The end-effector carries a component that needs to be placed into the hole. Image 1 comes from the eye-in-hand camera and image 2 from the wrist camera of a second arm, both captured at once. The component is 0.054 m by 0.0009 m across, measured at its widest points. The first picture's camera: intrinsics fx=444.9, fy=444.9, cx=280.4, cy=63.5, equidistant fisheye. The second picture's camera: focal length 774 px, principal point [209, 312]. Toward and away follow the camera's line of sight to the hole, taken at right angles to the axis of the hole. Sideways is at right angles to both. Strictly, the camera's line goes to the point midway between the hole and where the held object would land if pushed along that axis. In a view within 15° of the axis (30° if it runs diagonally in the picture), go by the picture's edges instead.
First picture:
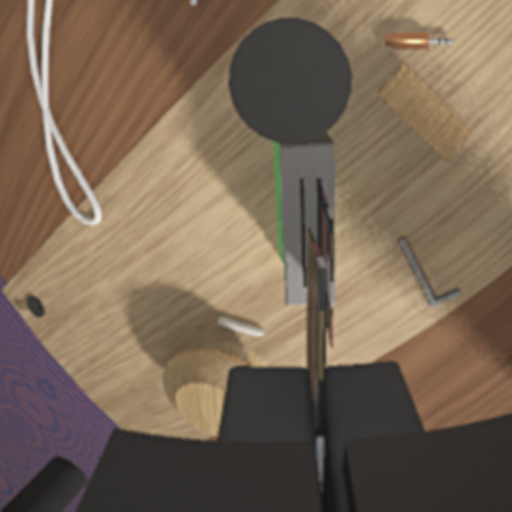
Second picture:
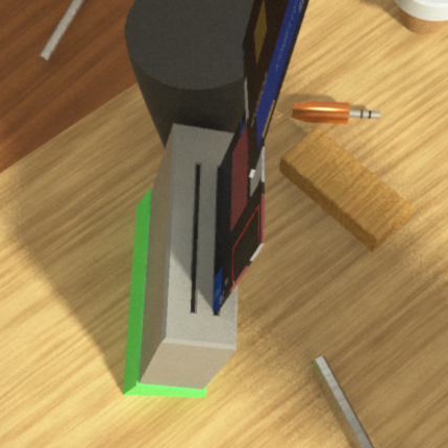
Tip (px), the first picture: [307, 310]
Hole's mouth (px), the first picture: [303, 235]
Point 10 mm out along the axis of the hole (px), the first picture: [304, 244]
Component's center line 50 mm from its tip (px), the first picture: [312, 365]
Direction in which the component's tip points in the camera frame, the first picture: [0.04, 0.30, 0.95]
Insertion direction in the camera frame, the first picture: [0.00, 0.00, 1.00]
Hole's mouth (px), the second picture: [196, 234]
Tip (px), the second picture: [246, 106]
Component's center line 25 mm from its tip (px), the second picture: [272, 14]
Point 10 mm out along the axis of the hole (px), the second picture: [202, 220]
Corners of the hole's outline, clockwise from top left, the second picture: [196, 165], [200, 166], [195, 309], [190, 308]
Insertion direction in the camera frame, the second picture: [-0.23, 0.35, 0.91]
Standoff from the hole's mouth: 68.6 mm
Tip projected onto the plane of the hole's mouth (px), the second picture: [190, 229]
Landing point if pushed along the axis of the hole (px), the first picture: [299, 232]
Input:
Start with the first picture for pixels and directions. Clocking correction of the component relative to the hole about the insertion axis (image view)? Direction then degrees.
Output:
CCW 2 deg
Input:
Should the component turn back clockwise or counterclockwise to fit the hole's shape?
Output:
counterclockwise
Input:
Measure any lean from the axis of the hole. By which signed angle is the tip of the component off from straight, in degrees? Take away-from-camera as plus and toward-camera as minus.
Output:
+18°
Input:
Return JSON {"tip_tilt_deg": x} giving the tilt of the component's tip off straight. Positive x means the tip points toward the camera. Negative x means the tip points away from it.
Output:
{"tip_tilt_deg": -18}
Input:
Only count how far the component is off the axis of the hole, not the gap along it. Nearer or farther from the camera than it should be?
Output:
nearer
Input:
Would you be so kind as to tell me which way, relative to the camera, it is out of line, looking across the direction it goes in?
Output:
Toward the camera
